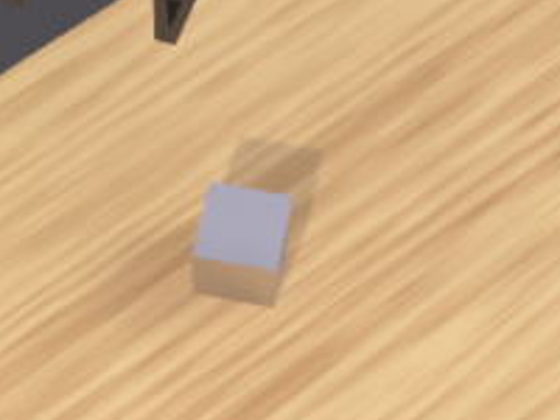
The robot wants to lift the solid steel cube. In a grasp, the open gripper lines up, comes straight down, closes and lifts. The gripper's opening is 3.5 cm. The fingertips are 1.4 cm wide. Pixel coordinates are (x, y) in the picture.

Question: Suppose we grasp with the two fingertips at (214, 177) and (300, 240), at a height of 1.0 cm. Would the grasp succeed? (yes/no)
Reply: no
